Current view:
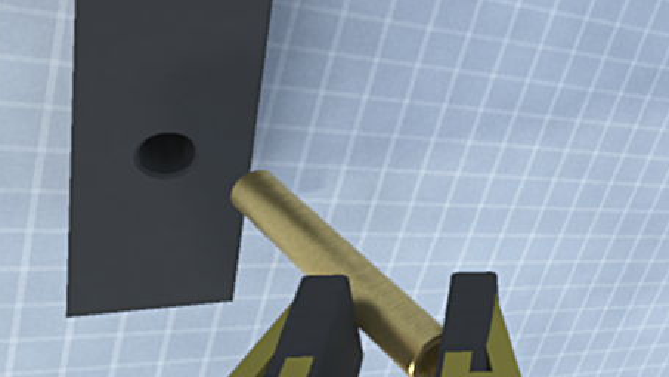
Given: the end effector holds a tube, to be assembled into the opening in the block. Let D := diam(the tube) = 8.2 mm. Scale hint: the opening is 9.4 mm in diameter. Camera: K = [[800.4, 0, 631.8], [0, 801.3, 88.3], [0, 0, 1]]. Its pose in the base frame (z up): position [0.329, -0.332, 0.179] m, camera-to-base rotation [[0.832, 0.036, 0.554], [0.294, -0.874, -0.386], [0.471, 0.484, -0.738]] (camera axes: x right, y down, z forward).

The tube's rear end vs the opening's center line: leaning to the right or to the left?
Right
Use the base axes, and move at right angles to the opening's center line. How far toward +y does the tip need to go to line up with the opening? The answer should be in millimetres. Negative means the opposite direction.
-2
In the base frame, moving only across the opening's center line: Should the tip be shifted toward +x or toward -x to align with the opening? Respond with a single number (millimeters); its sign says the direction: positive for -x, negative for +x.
13
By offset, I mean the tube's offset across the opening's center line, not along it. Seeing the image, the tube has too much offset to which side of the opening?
The right
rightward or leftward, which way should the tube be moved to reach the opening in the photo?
leftward
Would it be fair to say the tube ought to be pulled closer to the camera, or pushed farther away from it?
pulled
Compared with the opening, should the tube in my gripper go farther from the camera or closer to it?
It should go closer to the camera.
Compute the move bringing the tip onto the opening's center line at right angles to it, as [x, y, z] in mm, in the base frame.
[-13.0, -1.6, 0.0]
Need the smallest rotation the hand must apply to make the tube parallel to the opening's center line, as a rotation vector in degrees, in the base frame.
[5, -20, 0]
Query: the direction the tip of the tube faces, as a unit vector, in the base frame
[-0.34, -0.08, -0.94]
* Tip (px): (254,190)
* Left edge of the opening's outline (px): (138,159)
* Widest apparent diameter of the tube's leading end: 49 px
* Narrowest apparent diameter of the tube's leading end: 35 px
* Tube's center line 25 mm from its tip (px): (329,260)
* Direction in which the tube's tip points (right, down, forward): [-0.75, -0.39, 0.54]
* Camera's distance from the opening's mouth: 17.3 cm
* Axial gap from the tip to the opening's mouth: 14 mm
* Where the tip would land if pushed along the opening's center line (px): (245,147)
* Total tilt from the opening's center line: 20.4°
